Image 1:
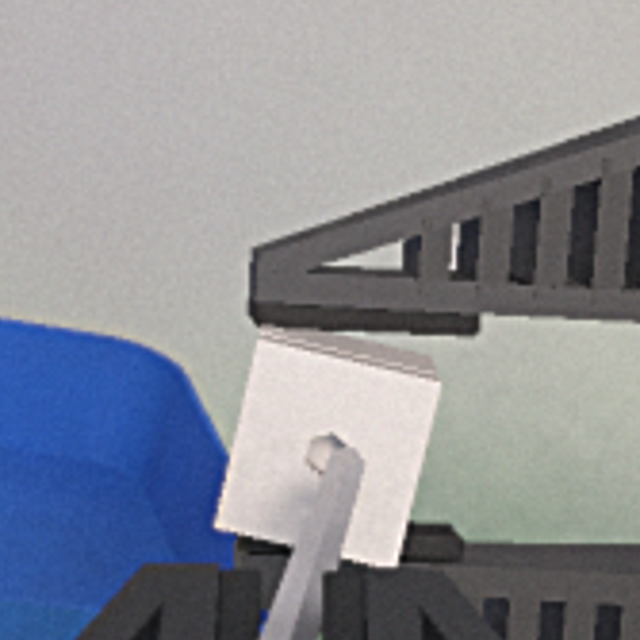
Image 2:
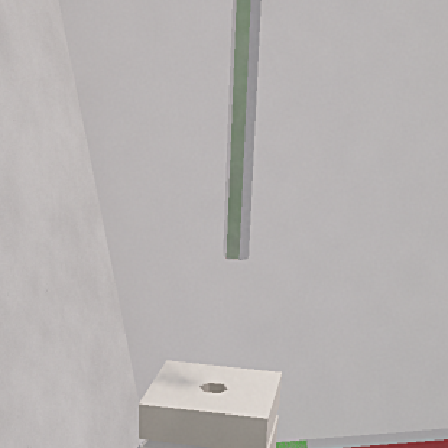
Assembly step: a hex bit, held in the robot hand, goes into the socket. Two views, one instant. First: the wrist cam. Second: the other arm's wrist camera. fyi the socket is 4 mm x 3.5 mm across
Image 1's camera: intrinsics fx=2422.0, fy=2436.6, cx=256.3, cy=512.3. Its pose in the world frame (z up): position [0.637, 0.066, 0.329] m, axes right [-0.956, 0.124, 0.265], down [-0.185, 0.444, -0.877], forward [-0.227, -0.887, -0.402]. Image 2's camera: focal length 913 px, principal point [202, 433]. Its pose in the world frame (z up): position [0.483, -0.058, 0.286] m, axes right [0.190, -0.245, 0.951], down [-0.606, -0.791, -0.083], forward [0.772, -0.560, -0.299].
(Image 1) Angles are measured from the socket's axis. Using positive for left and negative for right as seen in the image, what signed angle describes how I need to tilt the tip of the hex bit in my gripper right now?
3°
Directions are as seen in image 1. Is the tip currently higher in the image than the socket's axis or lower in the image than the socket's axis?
Higher
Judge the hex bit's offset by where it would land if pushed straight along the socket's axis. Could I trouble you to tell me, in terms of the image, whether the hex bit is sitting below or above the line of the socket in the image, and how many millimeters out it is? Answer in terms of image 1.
Above, 1.9 mm
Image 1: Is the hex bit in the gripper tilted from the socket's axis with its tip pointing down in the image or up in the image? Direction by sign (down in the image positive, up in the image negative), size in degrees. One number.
0
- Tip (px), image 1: [345, 465]
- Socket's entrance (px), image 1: [327, 455]
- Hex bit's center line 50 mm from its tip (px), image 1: [302, 598]
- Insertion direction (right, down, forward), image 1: [0.03, -0.17, 0.99]
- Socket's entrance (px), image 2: [213, 387]
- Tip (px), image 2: [235, 257]
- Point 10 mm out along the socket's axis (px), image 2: [217, 317]
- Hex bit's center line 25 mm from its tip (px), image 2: [245, 42]
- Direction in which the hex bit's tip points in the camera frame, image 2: [-0.03, 0.93, 0.38]
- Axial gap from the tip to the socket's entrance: 18.4 mm
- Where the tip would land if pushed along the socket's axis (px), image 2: [228, 392]
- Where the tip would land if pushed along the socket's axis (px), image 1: [344, 433]
